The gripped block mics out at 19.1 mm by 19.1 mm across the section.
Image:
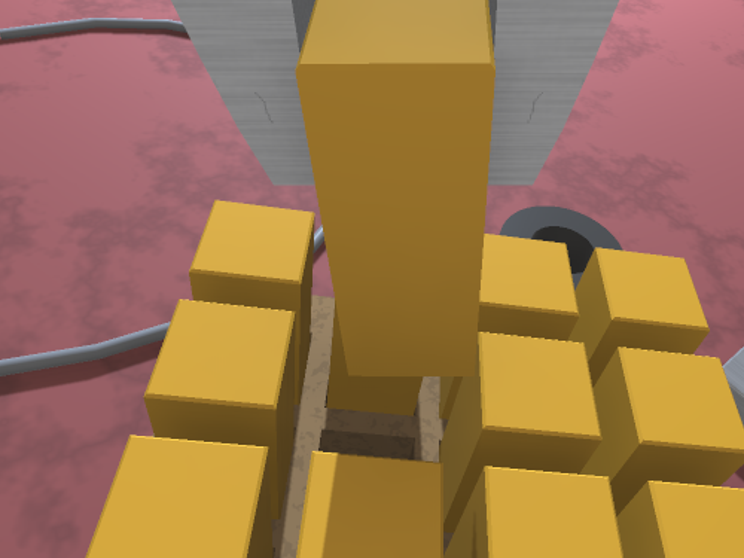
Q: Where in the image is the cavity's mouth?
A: [364, 477]
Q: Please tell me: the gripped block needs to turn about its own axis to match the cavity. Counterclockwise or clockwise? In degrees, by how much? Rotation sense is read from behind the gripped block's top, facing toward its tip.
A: 0.0°
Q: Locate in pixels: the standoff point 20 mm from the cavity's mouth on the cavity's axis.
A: [373, 426]
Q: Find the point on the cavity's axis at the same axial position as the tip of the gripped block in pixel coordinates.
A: [387, 351]
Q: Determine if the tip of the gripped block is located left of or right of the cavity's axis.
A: Right
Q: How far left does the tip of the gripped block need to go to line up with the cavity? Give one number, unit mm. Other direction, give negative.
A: 3.3
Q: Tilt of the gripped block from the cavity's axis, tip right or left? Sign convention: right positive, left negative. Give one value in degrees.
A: 9.3
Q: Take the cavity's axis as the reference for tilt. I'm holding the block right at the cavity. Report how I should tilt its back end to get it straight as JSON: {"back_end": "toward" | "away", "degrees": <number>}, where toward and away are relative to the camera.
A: {"back_end": "away", "degrees": 1.6}
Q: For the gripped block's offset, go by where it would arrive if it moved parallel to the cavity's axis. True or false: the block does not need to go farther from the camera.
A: True
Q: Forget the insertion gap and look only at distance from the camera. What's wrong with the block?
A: Too far from the camera.
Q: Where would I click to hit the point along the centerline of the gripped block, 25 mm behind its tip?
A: [408, 213]
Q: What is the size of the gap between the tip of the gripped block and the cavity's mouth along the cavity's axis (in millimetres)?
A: 43.0
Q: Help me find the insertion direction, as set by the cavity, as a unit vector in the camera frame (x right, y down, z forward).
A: [-0.15, 0.68, 0.72]
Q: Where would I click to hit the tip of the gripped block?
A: [413, 328]
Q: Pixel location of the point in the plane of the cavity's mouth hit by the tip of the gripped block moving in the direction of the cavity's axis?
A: [385, 456]
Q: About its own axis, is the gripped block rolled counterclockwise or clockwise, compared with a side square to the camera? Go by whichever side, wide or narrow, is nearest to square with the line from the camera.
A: Clockwise
